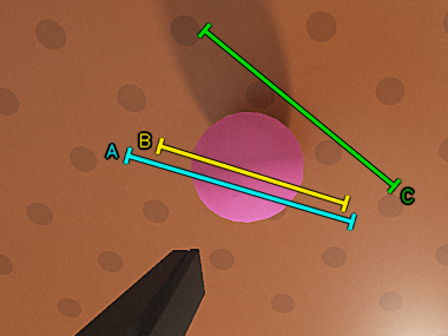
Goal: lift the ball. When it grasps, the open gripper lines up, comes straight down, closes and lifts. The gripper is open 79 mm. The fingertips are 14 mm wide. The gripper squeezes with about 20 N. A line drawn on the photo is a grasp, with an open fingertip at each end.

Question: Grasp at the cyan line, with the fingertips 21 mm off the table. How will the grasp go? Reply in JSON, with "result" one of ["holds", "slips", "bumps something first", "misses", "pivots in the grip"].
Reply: {"result": "holds"}
